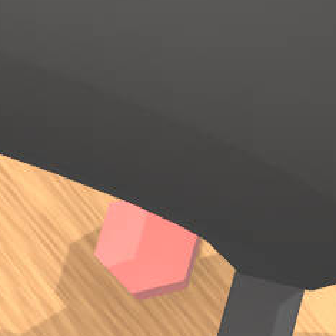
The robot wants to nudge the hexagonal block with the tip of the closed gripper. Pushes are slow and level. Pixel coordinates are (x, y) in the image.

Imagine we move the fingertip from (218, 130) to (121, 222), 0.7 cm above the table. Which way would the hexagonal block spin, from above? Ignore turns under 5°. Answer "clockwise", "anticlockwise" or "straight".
anticlockwise
